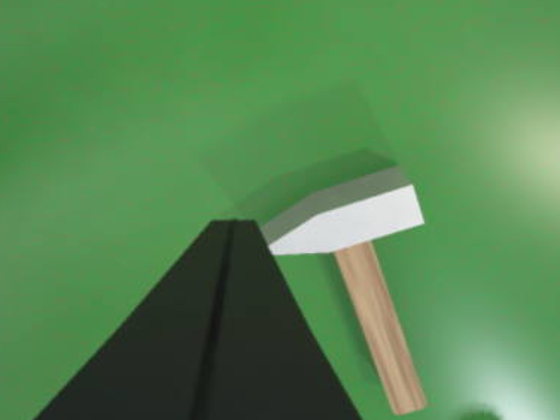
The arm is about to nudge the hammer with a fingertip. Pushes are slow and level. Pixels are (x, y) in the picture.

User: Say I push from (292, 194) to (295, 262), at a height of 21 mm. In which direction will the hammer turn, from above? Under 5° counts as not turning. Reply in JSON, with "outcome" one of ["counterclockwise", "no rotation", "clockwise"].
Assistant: {"outcome": "counterclockwise"}
